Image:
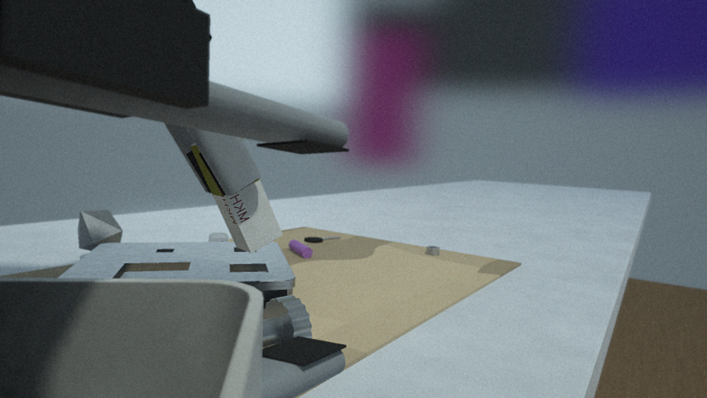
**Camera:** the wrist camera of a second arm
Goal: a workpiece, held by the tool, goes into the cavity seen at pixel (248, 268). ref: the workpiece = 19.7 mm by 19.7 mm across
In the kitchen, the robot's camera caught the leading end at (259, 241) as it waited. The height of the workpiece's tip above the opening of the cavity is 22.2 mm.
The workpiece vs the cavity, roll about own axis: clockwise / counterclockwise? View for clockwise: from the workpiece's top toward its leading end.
counterclockwise
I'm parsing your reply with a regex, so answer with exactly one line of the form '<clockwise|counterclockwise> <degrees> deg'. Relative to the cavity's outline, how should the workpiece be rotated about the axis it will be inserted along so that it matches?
clockwise 20 deg
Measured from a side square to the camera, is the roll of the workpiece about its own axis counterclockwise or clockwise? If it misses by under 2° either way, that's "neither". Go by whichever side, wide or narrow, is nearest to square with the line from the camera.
counterclockwise
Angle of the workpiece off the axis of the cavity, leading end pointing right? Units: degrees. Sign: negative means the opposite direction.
23
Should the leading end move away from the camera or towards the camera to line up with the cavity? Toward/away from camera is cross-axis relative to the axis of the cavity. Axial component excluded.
away
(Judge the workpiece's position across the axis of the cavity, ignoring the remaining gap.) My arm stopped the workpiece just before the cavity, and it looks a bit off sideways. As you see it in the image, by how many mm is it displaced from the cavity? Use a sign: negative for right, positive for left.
-5.8 mm
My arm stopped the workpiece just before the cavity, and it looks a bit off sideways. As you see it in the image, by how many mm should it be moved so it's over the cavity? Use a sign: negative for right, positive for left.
+5.8 mm
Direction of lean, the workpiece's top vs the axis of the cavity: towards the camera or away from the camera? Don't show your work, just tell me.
towards
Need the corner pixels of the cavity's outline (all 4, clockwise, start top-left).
(229, 264), (265, 263), (268, 272), (229, 273)
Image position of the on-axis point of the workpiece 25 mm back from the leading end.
(241, 199)
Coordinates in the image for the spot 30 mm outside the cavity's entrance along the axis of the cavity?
(249, 218)
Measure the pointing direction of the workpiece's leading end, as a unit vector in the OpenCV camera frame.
[0.33, 0.90, 0.30]
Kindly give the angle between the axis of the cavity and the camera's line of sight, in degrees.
76°
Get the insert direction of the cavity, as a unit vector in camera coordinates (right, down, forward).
[-0.04, 0.99, 0.10]
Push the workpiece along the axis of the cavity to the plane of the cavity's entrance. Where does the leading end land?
(258, 281)
